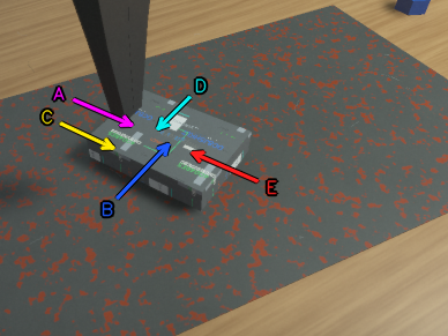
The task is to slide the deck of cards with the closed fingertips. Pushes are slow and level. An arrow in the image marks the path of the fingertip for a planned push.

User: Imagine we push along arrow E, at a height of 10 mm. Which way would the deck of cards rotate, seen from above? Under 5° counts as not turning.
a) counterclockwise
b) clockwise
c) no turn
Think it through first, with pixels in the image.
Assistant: The push goes from (257, 181) to (192, 153).
In the image, it goes mostly left.
The center of mass is at (168, 144).
The push's line passes through the center of mass.
Pushing left, through the center of mass, slides it with almost no turn.
Answer: c
